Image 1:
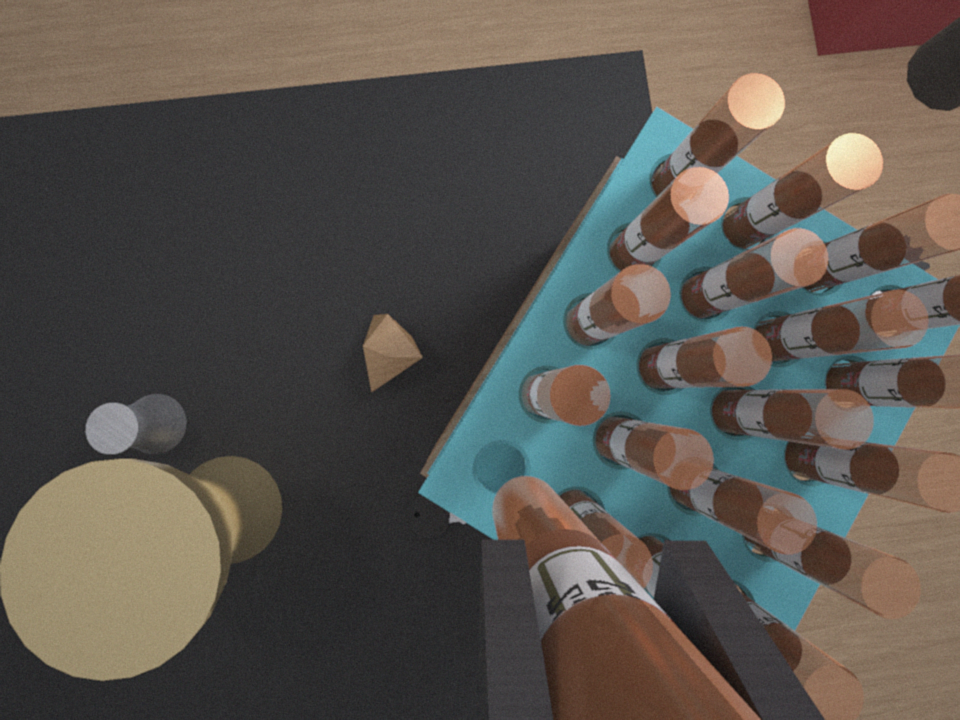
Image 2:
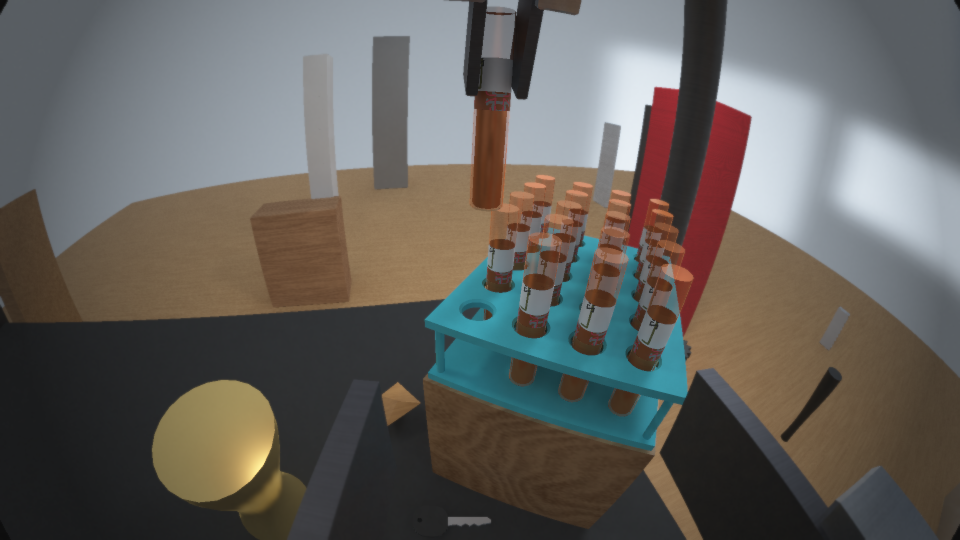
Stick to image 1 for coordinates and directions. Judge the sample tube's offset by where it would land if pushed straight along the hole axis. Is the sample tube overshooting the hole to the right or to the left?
right
